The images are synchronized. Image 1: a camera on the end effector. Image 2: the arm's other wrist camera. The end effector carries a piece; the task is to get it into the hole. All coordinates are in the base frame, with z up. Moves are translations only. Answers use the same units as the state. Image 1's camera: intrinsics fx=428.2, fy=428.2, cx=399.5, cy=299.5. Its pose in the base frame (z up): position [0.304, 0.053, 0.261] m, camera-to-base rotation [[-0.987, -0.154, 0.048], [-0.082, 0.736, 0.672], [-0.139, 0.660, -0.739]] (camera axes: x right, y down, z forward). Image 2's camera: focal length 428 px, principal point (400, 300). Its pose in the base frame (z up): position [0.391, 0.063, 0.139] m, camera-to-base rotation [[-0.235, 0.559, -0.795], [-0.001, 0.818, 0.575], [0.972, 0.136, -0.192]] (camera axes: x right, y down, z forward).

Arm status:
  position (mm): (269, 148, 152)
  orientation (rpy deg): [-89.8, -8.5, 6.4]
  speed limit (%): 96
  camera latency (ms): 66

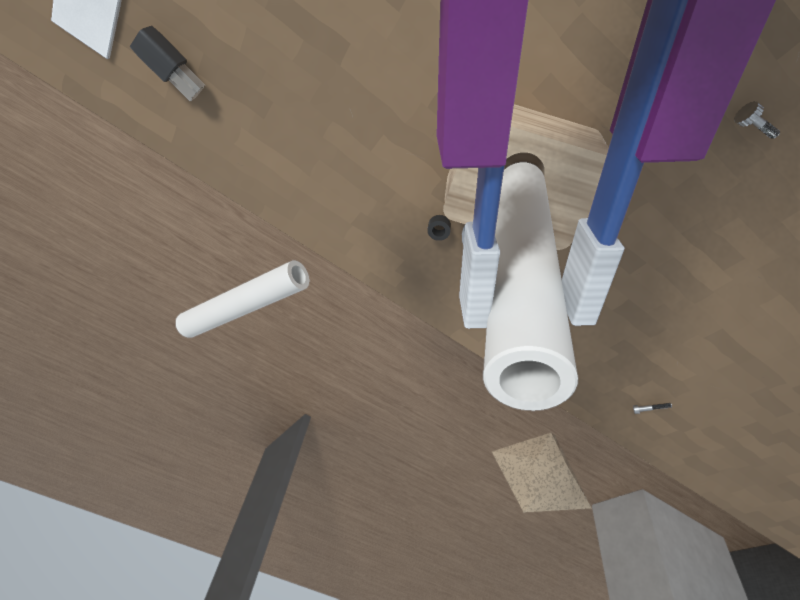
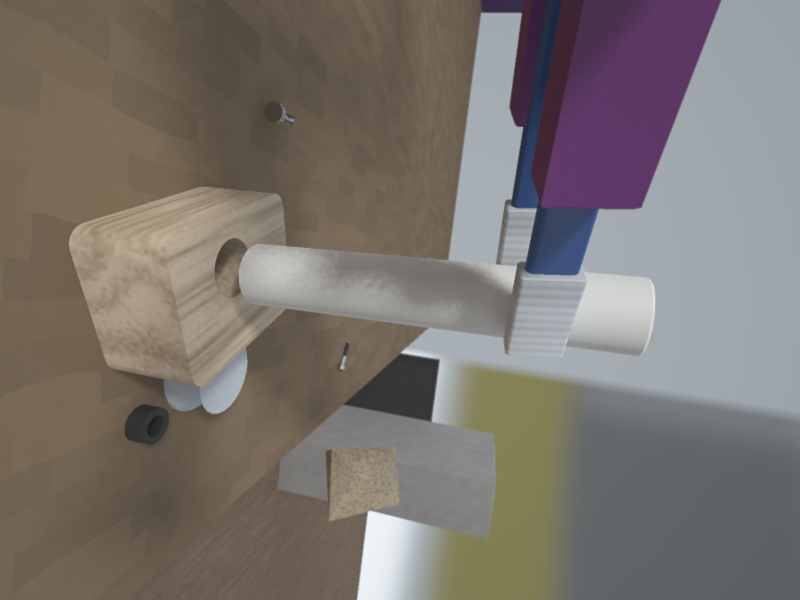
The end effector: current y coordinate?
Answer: 148
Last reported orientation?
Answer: [-89.8, -8.5, 6.4]
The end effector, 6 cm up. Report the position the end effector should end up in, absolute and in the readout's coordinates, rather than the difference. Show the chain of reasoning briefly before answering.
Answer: Now at (269, 148, 152)
Move by (0, 0, 60)
x: 269 + 0 = 269
y: 148 + 0 = 148
z: 152 + 60 = 212
Answer: (269, 148, 212)
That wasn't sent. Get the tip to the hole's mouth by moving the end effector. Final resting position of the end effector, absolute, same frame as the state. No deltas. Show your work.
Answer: Now at (269, 148, 152)
Move by (-1, -1, -11)
x: 269 - 1 = 268
y: 148 - 1 = 147
z: 152 - 11 = 141
Answer: (268, 147, 141)
